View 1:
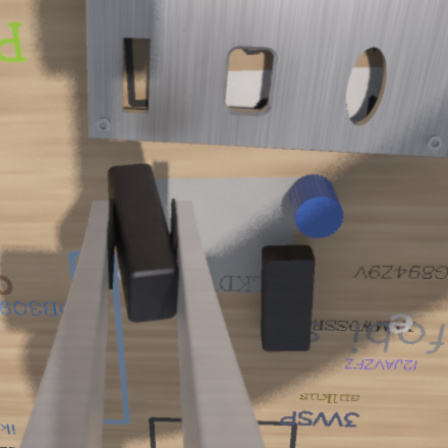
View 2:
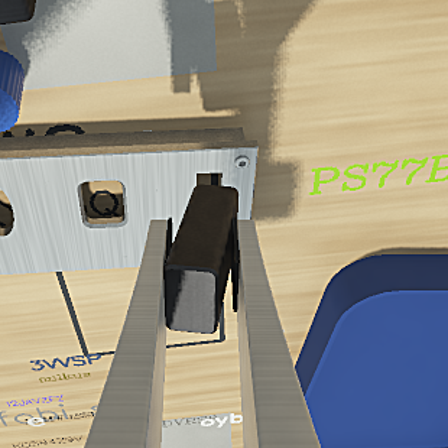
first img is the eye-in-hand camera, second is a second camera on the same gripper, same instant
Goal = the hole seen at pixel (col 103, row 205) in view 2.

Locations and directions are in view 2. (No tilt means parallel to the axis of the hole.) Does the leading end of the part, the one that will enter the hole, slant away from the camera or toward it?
away
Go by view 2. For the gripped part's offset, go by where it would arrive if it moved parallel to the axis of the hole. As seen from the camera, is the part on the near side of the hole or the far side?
near
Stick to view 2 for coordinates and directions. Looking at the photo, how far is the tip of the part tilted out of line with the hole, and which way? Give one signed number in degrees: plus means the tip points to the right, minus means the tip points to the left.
14°
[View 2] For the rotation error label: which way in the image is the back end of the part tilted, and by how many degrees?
Left, 14°
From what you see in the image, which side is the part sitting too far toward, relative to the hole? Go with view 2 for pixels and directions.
The right
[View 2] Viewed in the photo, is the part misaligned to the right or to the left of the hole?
Right
